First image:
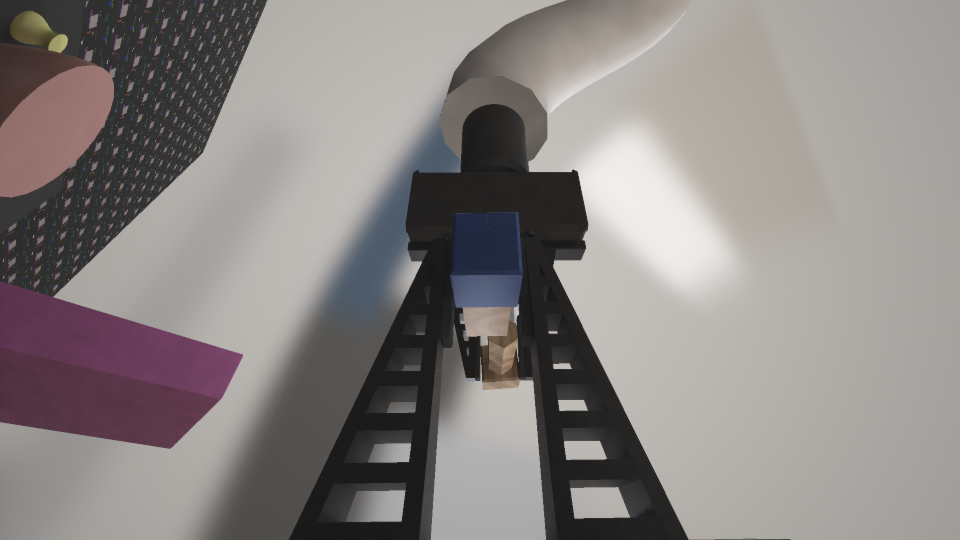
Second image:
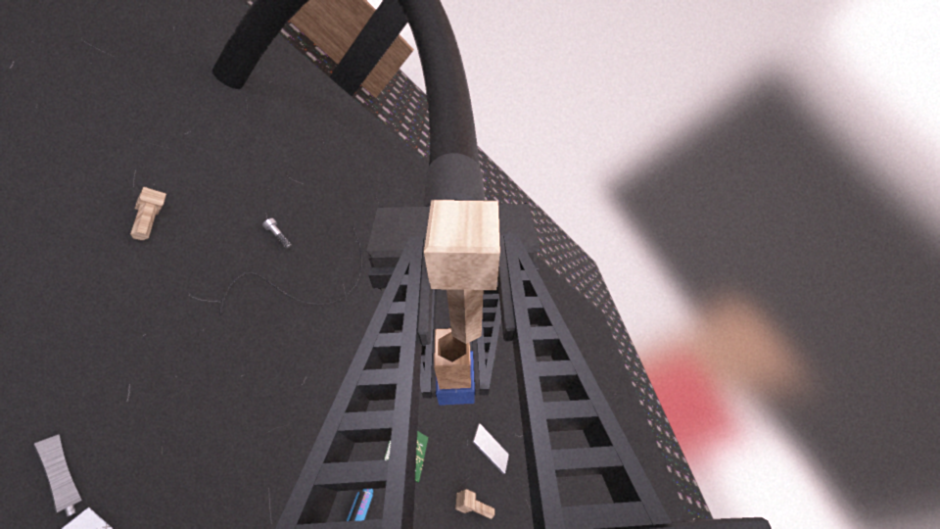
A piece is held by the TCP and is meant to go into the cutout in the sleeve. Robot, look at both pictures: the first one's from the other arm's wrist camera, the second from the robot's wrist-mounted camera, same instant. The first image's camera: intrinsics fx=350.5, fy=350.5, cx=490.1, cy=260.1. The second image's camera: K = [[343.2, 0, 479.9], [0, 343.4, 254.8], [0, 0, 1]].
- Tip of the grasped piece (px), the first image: [502, 332]
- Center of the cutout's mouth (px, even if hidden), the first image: [486, 315]
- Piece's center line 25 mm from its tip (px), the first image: [500, 353]
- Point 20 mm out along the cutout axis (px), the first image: [486, 335]
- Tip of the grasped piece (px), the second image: [466, 328]
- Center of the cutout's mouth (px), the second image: [452, 346]
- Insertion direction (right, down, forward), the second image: [-0.02, 0.62, 0.78]
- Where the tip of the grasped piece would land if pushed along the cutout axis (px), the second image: [467, 340]
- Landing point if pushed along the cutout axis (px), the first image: [503, 321]
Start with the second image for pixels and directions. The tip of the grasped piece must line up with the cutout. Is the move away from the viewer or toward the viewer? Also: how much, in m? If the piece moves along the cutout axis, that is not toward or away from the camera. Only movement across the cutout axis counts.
0.0019 m toward
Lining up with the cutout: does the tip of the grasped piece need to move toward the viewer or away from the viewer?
Toward
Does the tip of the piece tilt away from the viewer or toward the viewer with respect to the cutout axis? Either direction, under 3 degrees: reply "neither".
neither
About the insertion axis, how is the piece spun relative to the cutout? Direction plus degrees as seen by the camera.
CW 4°
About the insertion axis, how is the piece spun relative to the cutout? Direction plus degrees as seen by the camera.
CW 4°
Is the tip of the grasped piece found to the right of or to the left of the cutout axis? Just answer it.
Right
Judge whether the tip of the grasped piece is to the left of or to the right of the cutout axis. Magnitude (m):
0.0059 m right
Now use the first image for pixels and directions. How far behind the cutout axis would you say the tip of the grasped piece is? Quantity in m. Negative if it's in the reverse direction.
-0.0018
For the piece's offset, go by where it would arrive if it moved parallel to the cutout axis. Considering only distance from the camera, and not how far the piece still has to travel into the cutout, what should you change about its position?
Move it farther from the camera
